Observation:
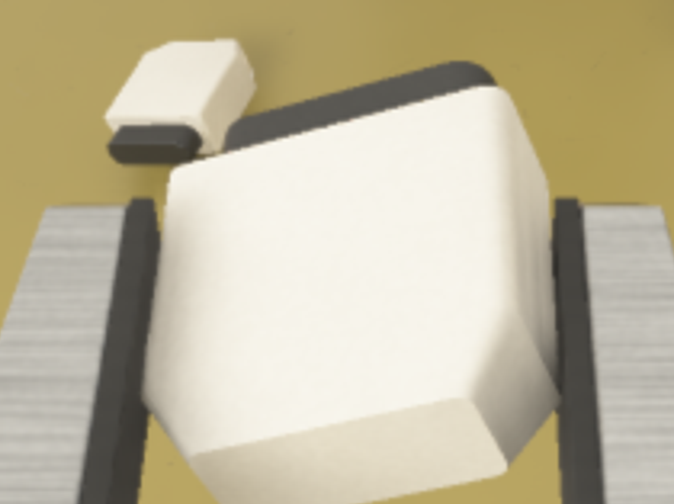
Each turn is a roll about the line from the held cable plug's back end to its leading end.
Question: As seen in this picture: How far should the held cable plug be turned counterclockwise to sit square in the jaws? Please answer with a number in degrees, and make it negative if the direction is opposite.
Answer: -20
